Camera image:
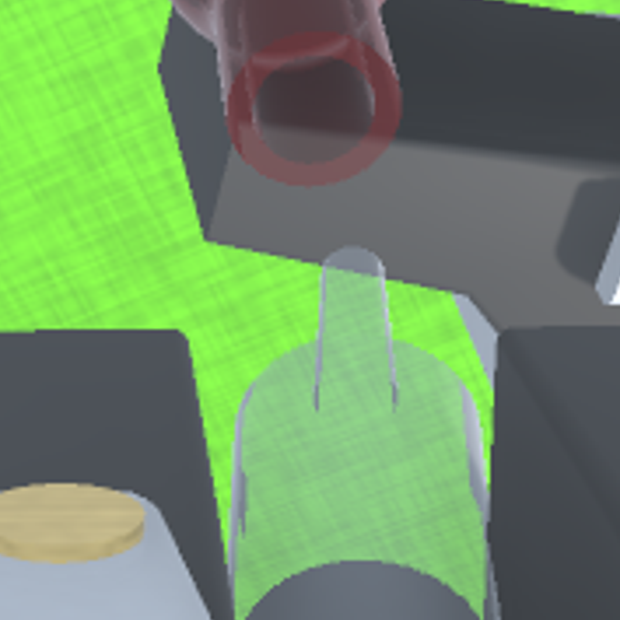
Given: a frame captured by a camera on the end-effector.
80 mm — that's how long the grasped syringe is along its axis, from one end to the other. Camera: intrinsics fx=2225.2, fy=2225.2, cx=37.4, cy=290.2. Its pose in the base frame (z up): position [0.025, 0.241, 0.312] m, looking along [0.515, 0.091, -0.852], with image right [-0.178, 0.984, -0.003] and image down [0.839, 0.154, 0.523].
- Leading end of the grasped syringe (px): (352, 273)
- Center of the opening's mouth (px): (313, 110)
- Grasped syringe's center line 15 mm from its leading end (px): (357, 447)
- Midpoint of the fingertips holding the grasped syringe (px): (335, 605)
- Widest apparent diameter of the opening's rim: 124 px
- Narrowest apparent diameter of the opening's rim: 107 px
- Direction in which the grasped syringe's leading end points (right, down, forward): [0.11, -0.53, 0.84]
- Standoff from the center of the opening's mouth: 10.9 mm
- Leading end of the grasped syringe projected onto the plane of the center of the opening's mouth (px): (330, 166)
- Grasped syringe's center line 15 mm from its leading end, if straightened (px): (389, 452)

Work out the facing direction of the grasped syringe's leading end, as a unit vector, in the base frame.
[-0.03, 0.10, -0.99]

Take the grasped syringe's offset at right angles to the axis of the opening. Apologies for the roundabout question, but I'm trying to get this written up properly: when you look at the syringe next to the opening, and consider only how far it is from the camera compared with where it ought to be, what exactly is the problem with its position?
It's too far from the camera

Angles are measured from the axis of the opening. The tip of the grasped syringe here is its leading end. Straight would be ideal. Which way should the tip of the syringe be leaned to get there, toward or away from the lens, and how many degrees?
Toward the lens, 2.1°

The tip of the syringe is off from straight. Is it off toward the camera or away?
away

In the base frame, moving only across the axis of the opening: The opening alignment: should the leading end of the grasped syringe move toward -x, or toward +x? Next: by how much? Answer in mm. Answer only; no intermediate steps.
3.2 mm -x

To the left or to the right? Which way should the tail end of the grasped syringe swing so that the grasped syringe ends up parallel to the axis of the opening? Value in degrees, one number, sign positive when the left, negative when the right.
-5.2

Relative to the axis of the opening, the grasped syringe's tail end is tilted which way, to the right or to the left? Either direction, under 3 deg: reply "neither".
Left

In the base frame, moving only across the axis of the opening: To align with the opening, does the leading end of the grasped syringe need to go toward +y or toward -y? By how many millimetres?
1.8 mm -y

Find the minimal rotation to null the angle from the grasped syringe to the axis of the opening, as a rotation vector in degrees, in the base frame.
[-6, 0, 0]

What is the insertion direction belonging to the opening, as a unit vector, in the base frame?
[-0.02, 0.00, -1.00]
